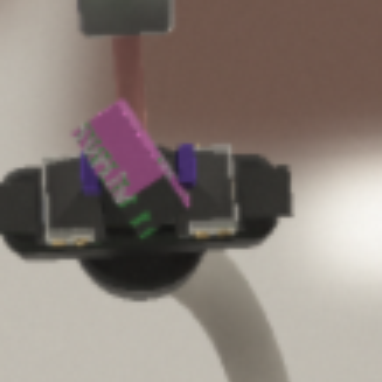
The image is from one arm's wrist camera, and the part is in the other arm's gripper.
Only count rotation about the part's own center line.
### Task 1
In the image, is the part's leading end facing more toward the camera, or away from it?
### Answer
toward
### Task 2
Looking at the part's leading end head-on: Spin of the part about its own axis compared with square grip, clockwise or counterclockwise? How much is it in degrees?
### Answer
counterclockwise, 30°
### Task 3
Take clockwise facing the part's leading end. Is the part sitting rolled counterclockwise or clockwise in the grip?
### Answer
counterclockwise
